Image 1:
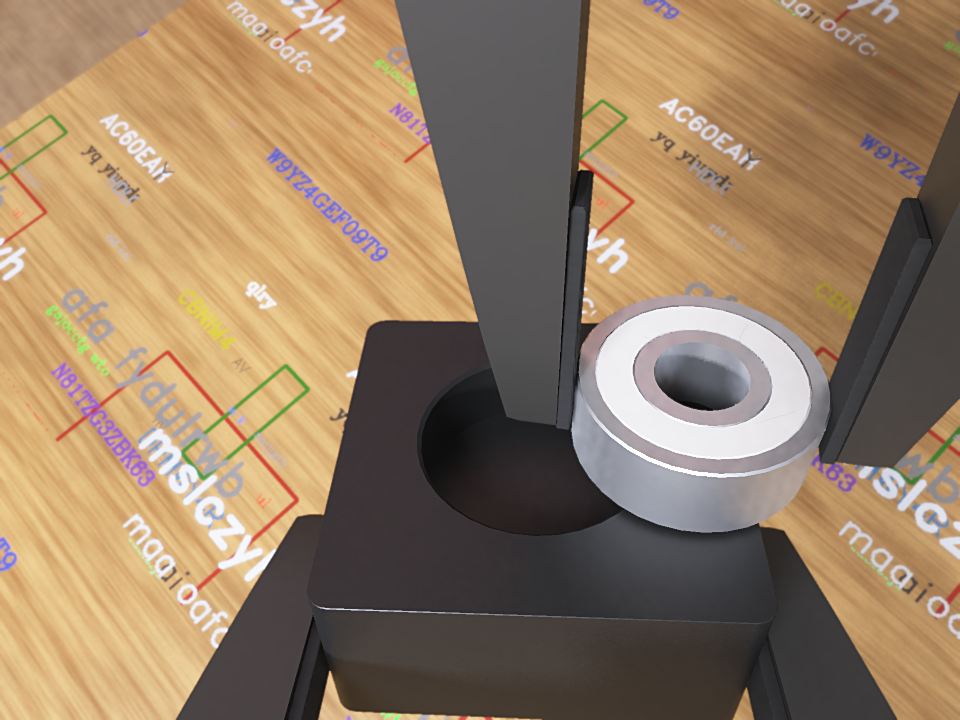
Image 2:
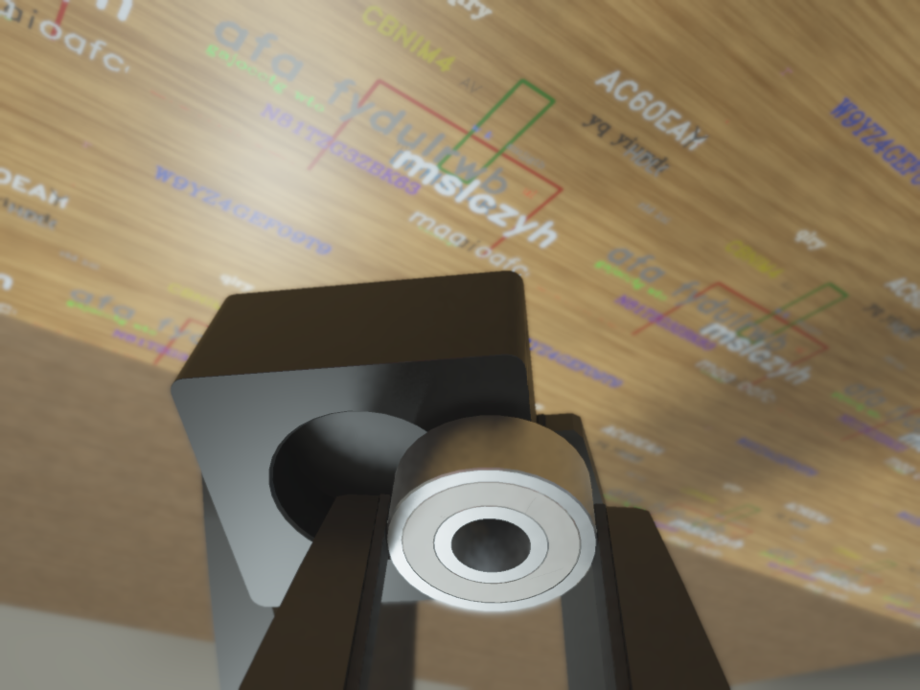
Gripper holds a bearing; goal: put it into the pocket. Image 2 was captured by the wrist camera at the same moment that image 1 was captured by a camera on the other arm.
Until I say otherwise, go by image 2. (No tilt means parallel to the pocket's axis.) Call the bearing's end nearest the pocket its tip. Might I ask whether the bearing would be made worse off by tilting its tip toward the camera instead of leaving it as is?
Yes
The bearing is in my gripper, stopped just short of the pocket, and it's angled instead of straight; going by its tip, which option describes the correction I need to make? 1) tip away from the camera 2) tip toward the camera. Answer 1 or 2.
1
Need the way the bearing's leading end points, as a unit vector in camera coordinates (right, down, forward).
[0.05, -0.57, 0.82]
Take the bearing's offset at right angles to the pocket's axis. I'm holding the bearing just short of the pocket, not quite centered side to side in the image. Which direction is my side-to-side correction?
Leftward.
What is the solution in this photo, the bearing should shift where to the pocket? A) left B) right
A
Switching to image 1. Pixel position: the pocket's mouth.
(535, 436)
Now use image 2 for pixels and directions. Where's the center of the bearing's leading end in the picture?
(492, 490)
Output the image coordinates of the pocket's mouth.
(367, 490)
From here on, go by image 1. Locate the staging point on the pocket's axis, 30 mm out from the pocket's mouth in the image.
(540, 269)
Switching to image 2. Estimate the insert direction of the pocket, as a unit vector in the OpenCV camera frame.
[0.06, -0.54, 0.84]
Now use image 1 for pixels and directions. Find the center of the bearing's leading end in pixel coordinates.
(687, 433)
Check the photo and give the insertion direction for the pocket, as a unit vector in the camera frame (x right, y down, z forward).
[0.03, 0.73, 0.68]
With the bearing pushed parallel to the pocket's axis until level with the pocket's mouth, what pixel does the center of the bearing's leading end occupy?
(686, 441)
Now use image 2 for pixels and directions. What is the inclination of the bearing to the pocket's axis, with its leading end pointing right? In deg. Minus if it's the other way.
-1
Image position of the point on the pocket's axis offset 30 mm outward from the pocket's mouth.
(334, 637)
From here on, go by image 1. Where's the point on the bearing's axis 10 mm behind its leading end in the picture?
(699, 385)
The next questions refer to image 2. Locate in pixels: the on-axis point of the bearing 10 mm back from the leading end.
(491, 536)
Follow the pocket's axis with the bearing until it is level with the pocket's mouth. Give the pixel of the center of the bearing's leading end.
(492, 484)
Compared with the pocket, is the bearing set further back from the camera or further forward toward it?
Further forward
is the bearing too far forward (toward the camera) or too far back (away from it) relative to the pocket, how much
too far forward, 5.1 mm
